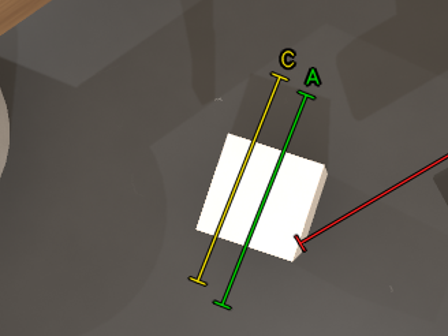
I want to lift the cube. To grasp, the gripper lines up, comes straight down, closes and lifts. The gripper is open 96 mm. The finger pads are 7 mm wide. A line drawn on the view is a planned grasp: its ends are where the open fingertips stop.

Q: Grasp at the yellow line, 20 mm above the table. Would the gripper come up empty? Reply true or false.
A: false
